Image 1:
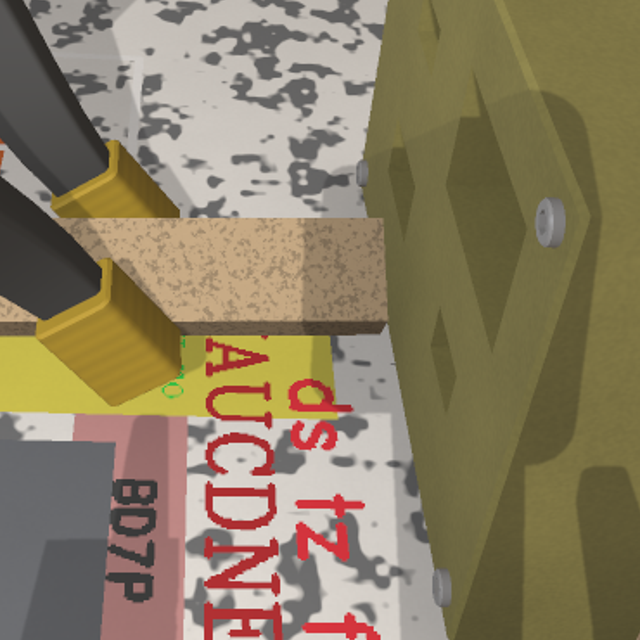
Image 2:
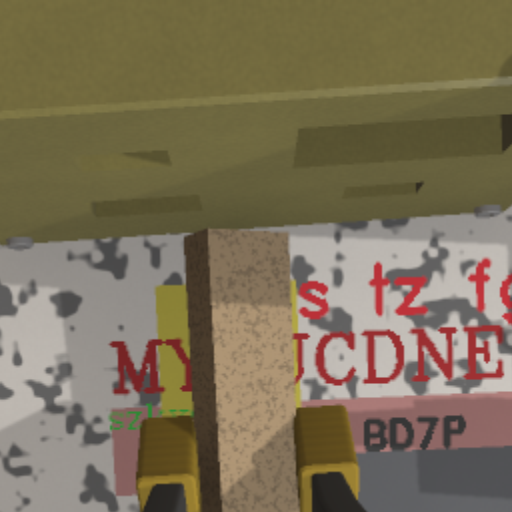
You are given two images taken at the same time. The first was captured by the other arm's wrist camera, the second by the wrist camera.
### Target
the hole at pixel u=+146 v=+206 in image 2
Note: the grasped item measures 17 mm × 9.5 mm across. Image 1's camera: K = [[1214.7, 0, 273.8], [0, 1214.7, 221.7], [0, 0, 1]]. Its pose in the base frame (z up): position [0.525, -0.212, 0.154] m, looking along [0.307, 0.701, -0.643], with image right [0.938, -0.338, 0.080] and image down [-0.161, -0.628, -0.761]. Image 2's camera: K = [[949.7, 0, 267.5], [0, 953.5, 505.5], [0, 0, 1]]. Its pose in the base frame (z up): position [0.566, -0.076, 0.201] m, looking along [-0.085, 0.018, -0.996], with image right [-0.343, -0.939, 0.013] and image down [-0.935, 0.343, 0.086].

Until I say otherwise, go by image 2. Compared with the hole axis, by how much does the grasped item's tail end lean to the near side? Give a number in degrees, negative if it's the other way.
-3

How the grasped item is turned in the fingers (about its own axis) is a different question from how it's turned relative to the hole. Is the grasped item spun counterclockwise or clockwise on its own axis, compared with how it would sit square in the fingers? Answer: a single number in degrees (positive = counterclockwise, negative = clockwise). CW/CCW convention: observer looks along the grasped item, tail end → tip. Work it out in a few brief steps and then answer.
Across its tip, its midline runs from (195, 232) to (275, 236)
Square in the fingers, that would run from (190, 236) to (282, 232)
So it's rolled about 31° clockwise
So: -31

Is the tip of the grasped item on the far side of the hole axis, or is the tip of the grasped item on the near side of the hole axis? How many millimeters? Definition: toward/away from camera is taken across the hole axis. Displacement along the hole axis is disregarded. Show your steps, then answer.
Image 2: tip at (236, 234), hole at (146, 206)
Image 1: tip at (381, 277), hole at (400, 178)
Let g be the gap along the axis, d the offset away from image 2's camera, and s the offset to the right in image 2
s ≈ 15.8 mm
In image 2 it looks 5.6 mm out along the axis: 0.98 g + 0.22 d - 0.01 s = 5.6
In image 1 it looks 16.0 mm across the axis (down is positive): 0.75 d + 0.66 s = 16.0
Solving: g = 4.2 mm, d = 7.4 mm
So: Far side, 7.4 mm

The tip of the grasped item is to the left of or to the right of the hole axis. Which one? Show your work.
Tip at (236, 234), hole at (146, 206)
Gap along the axis ≈ 4.2 mm
Pushed straight in, it lands at (234, 211)
Its miss has a component of 87.8 px right
Scale that way ≈ 5.55 px/mm
Offset = 87.8 / 5.55 = 15.8 mm
So: Right

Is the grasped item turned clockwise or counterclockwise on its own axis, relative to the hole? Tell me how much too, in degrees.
Clockwise, 31°

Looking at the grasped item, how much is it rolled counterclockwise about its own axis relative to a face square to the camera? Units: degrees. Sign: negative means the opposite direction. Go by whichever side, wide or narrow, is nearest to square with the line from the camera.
-30

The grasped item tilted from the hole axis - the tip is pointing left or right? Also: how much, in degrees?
Right, 1°

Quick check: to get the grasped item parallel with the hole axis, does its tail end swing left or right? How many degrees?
Right, 1°
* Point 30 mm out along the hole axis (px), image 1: (222, 174)
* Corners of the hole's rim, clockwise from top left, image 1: (397, 116), (415, 187), (404, 243), (388, 171)
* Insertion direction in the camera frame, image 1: [0.99, 0.02, 0.10]
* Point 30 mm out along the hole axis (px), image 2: (159, 378)
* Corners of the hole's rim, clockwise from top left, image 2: (85, 202), (199, 194), (202, 210), (96, 217)
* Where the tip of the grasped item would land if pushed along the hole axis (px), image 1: (407, 277)

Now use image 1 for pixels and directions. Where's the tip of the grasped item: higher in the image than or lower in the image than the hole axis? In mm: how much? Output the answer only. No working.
Lower, 16.3 mm

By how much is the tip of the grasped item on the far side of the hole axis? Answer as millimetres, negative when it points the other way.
-6.4

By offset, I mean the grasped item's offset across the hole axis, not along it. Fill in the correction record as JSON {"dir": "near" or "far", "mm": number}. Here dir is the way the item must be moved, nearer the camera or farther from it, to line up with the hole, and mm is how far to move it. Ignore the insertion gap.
{"dir": "far", "mm": 6.4}
